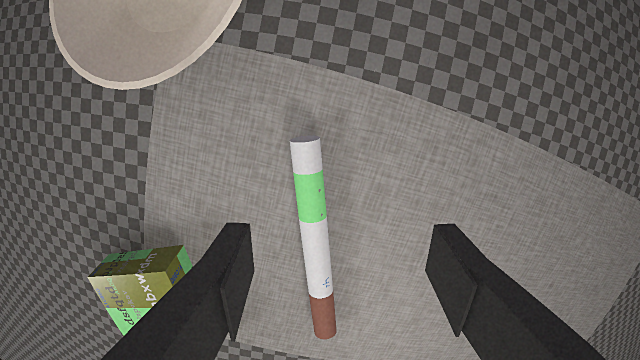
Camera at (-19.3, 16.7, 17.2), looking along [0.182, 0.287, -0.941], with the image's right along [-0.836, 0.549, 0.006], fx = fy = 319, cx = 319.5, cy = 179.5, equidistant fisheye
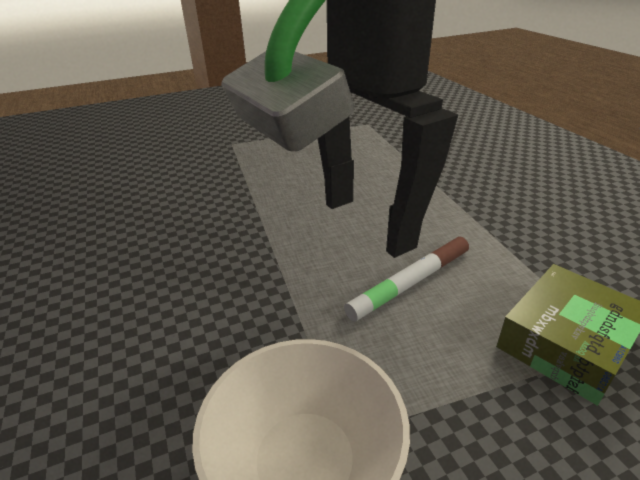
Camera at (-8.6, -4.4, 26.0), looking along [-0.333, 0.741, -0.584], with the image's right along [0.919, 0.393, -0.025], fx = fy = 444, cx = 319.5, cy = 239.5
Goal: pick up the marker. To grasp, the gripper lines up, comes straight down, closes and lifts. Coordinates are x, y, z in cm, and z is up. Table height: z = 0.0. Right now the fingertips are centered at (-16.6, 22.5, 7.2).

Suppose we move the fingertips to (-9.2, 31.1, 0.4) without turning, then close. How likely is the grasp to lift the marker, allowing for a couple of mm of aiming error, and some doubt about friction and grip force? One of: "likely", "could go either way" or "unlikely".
likely

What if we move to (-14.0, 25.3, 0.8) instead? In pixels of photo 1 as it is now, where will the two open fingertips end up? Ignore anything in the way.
(266, 244) and (377, 245)

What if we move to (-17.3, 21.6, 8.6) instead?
(244, 240) and (449, 240)

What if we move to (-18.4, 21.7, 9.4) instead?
(268, 241) and (487, 238)

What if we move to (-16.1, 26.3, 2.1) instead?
(304, 252) and (421, 251)

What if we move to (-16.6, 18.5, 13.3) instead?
(72, 255) and (445, 274)

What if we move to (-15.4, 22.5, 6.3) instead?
(233, 249) and (396, 251)

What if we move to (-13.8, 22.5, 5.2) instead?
(214, 251) and (360, 255)
